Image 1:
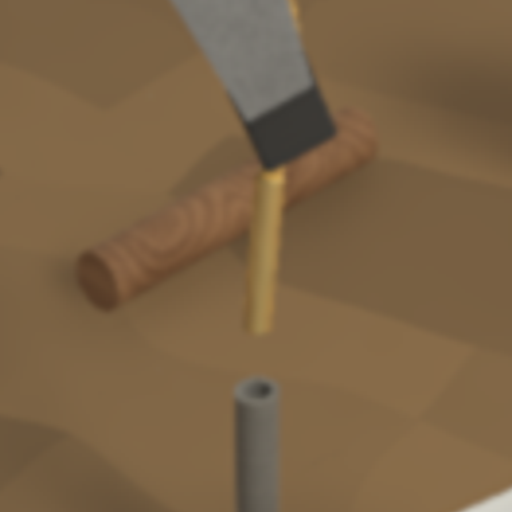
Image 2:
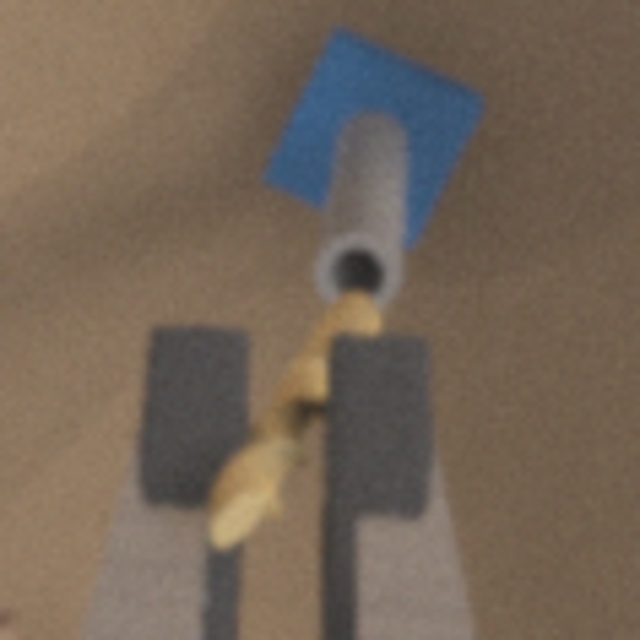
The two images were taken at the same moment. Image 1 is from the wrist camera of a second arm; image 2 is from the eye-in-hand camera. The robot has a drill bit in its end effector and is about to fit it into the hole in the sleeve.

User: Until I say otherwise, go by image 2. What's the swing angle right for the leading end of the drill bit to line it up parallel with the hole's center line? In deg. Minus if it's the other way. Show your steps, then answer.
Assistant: Leading end at (354, 317)
50 mm back along its center line: (255, 487)
If it were straight, that would be at (327, 572)
The difference has a component of 80.3 px left
At about 15.72 px/mm, that's 80.3 / 15.72 = 5.1 mm
Its back end leans asin(5.1 / 50) = 6° that way, so its leading end points right
=> -6
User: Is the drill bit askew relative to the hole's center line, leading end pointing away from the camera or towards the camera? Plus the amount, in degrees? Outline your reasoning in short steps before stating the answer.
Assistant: Leading end at (354, 317)
50 mm back along its center line: (255, 487)
If it were straight, that would be at (327, 572)
The difference has a component of 72.3 px towards the camera
At about 14.41 px/mm, that's 72.3 / 14.41 = 5.0 mm
Its back end leans asin(5.0 / 50) = 6° that way, so its leading end points away from the camera
=> away, 6°
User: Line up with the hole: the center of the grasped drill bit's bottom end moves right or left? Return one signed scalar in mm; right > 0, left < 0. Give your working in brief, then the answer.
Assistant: Leading end at (354, 317), hole at (357, 274)
Gap along the axis ≈ 11.7 mm
Pushed straight in, it lands at (359, 274)
Its miss has a component of 1.6 px right
Scale that way ≈ 11.17 px/mm
Offset = 1.6 / 11.17 = 0.1 mm
=> -0.1
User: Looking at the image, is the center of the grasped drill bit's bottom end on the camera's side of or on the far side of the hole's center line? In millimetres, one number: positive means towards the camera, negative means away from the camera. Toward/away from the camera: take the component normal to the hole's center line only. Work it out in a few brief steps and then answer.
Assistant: Image 2: leading end at (354, 317), hole at (357, 274)
Image 1: leading end at (256, 329), hole at (256, 390)
Let g be the gap along the axis, d the offset away from image 2's camera, and s the offset to the right in image 2
s ≈ 0.1 mm
In image 2 it looks 3.7 mm out along the axis: 0.31 g + 0.95 d = 3.7
In image 1 it looks 9.6 mm out along the axis: 0.82 g - 0.1 d - 0.56 s = 9.6
Solving: g = 11.8 mm, d = 0.1 mm
=> -0.1
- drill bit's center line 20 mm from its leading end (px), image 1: (267, 209)
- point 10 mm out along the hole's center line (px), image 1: (256, 338)
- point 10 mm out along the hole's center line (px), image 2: (353, 310)
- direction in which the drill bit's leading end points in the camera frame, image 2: [0.22, -0.15, 0.96]
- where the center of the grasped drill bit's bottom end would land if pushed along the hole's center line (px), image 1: (256, 390)
